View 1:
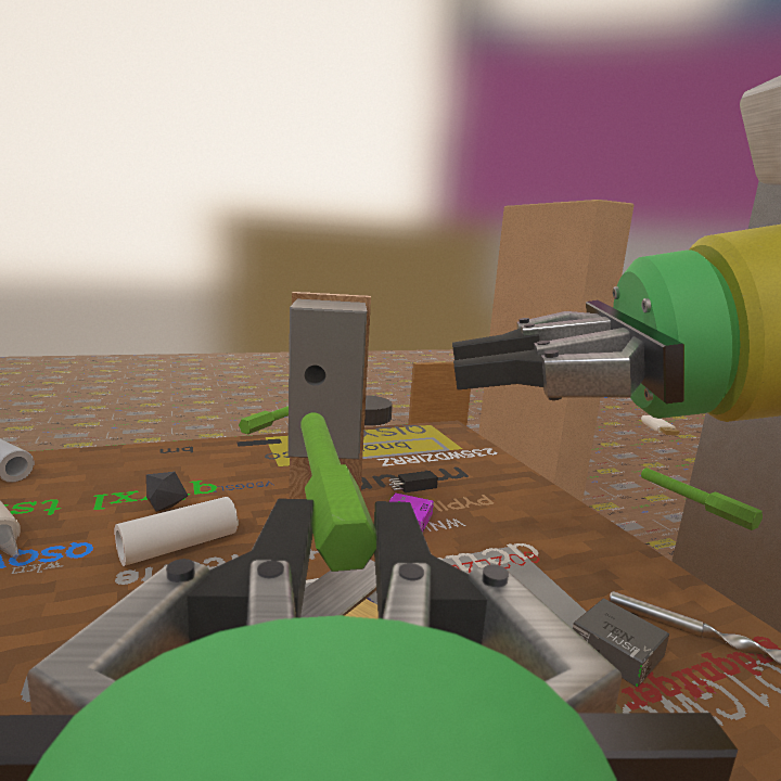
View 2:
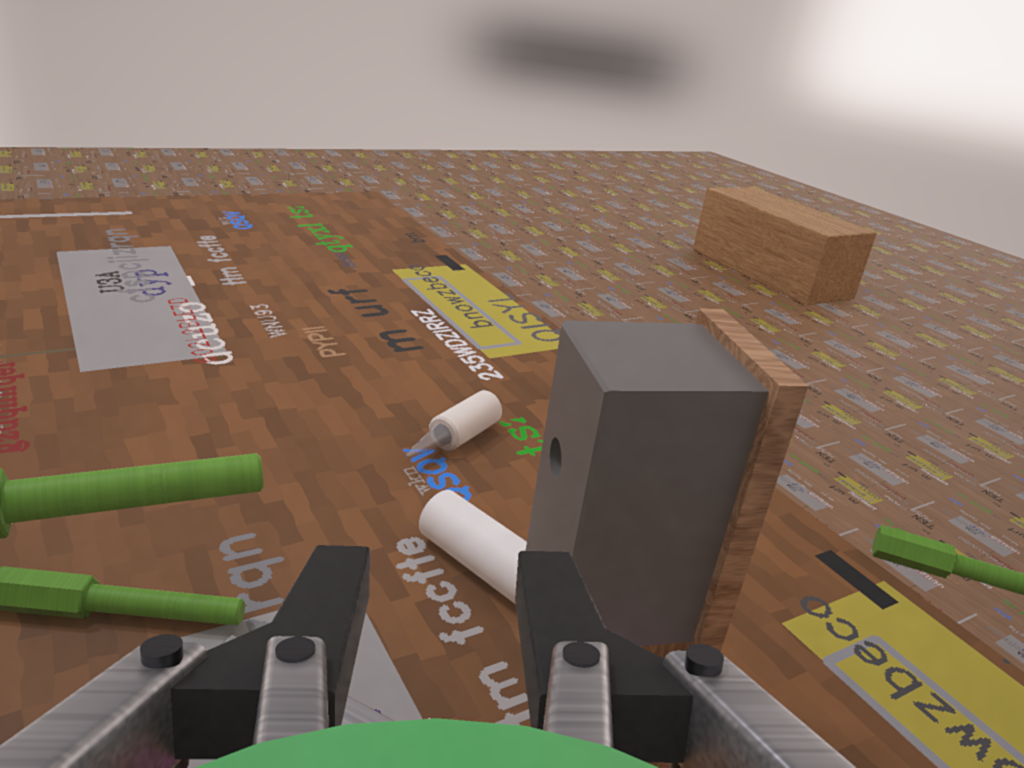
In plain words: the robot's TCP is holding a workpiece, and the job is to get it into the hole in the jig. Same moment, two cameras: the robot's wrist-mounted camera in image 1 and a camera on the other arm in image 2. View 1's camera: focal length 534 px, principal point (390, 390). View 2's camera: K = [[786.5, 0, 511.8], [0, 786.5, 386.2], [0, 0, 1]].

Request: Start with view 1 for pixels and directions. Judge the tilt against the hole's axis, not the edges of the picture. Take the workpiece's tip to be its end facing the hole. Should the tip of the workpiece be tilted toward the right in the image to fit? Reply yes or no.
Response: yes

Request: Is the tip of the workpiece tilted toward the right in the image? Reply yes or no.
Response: no

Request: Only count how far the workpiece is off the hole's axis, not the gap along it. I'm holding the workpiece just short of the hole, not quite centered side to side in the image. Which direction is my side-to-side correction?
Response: Leftward.
